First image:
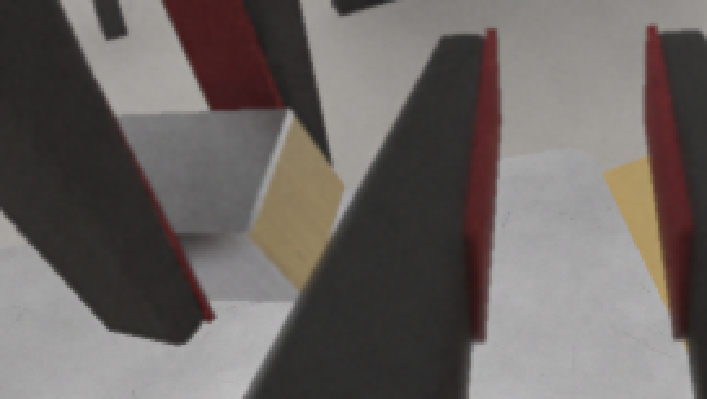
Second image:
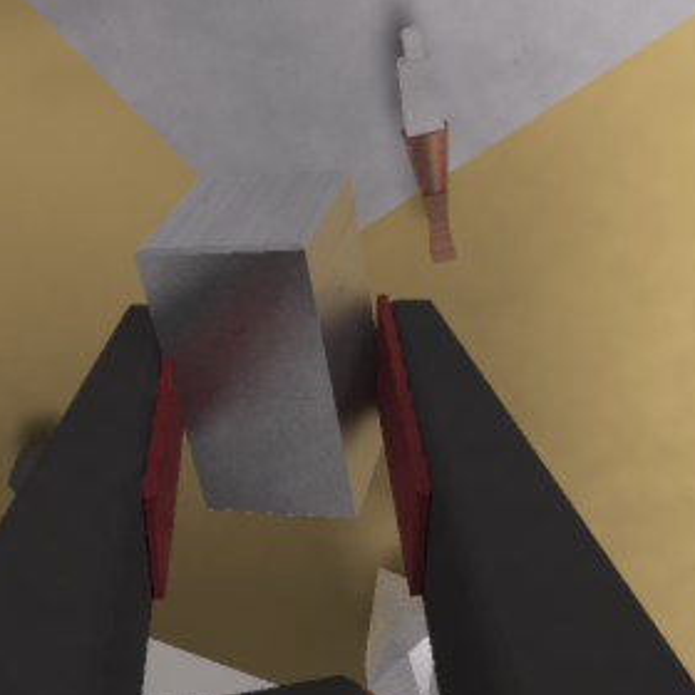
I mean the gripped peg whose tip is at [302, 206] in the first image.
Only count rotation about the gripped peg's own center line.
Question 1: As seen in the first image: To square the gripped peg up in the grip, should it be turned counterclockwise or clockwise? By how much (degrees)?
Clockwise, 18°
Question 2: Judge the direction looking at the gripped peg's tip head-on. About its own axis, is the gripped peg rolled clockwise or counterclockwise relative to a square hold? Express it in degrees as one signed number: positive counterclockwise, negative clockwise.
+18
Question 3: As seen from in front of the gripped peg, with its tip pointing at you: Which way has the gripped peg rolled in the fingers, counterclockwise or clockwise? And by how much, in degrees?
Counterclockwise, 18°
